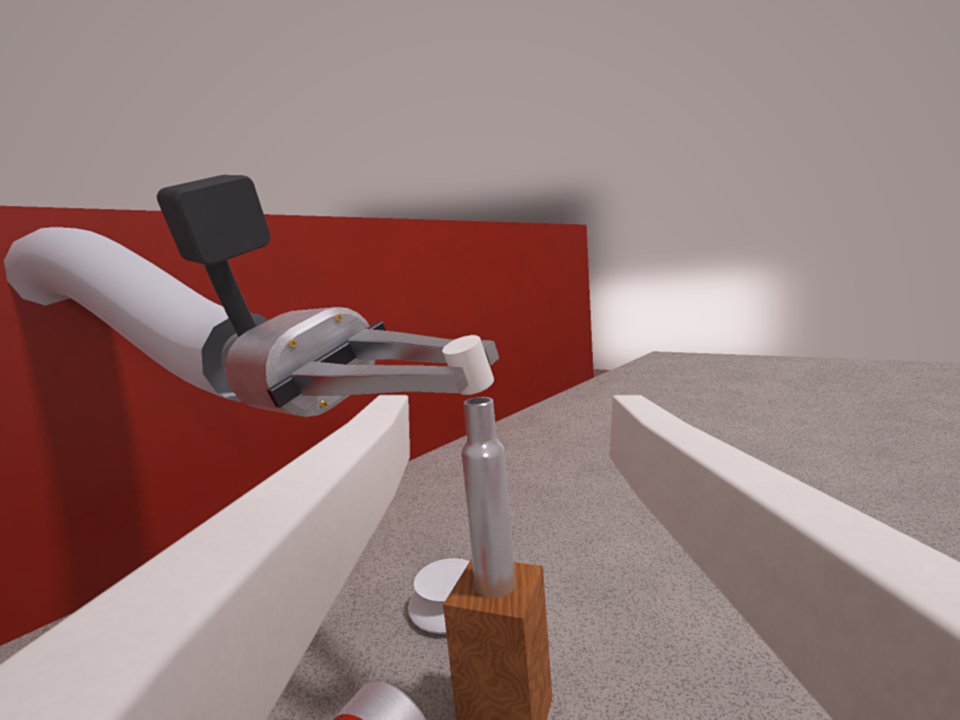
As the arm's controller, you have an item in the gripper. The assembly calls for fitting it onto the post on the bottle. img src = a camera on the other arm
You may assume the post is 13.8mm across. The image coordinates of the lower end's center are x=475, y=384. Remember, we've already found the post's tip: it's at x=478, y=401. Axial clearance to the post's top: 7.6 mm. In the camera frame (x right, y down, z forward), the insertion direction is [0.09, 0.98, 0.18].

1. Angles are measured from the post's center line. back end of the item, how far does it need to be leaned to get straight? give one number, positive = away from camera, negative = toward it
+13°
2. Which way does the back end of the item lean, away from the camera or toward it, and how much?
Toward the camera, 13 degrees.
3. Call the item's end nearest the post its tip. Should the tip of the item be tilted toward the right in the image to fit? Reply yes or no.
no
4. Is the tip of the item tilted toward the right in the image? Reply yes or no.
yes
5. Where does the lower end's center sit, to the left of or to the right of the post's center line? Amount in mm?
0 mm
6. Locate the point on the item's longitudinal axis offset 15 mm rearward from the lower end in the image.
x=465, y=356
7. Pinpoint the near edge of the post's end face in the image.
x=478, y=405
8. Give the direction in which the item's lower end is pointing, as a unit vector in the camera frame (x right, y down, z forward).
[0.30, 0.87, 0.38]
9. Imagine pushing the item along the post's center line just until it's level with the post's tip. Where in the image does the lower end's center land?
x=477, y=400
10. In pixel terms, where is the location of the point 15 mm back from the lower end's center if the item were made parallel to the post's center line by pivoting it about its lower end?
x=472, y=353
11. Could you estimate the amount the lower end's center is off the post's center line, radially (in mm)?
1
